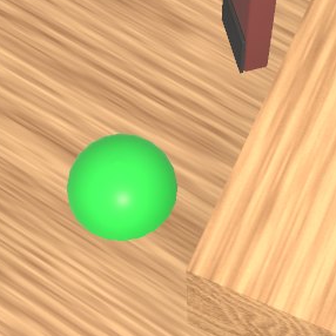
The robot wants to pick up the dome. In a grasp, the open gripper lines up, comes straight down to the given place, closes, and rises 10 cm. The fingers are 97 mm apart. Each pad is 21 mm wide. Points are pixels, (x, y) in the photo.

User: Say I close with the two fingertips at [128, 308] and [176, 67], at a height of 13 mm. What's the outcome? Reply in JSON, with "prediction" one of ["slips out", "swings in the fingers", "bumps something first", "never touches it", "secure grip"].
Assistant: {"prediction": "slips out"}
